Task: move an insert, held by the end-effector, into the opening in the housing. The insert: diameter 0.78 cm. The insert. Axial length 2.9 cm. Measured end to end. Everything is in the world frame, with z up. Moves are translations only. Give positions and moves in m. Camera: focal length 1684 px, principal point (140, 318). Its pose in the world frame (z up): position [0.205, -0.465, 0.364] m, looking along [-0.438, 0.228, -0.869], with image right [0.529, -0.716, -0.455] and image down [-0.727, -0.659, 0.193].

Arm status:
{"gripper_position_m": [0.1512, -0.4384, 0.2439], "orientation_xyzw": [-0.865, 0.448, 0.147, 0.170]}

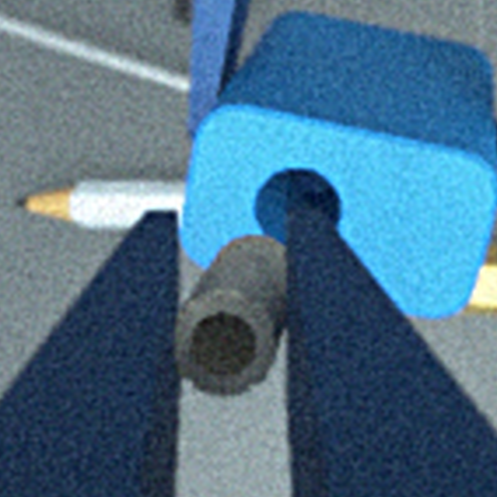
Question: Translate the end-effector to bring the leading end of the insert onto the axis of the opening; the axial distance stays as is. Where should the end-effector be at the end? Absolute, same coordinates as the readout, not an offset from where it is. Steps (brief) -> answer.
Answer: Now at [0.1512, -0.4384, 0.2439]
Move by [0.0007, -0.0014, -0.0005]
x: 0.1512 + 0.0007 = 0.1519
y: -0.4384 - 0.0014 = -0.4398
z: 0.2439 - 0.0005 = 0.2434
Final answer: [0.1519, -0.4398, 0.2434]

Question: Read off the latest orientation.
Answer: [-0.865, 0.448, 0.147, 0.170]

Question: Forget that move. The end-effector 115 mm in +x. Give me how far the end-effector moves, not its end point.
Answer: [0.1150, 0.0000, 0.0000]
